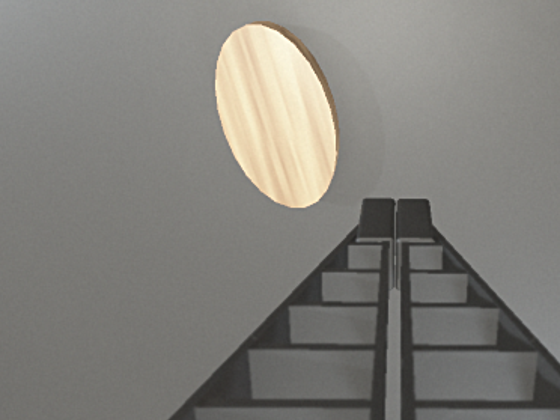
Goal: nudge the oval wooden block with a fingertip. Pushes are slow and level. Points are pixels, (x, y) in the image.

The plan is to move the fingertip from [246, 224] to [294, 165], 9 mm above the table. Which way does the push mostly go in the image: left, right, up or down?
up

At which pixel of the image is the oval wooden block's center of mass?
[280, 116]

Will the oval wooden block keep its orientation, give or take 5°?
No
